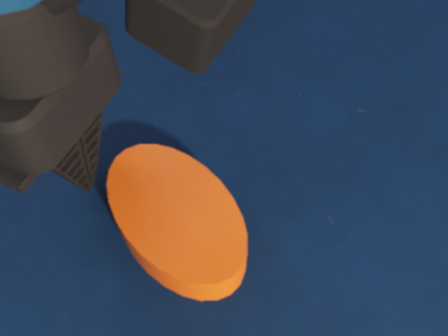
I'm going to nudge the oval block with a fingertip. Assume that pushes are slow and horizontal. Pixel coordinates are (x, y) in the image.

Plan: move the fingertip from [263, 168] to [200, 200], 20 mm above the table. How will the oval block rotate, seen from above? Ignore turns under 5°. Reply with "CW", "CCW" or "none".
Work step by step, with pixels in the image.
In the image, it goes mostly left.
The center of mass is at [176, 219]. Projected to the push's height, it's at [175, 213].
The push's line passes through the center of mass.
Pushing left, through the center of mass, slides it with almost no turn.
Answer: none
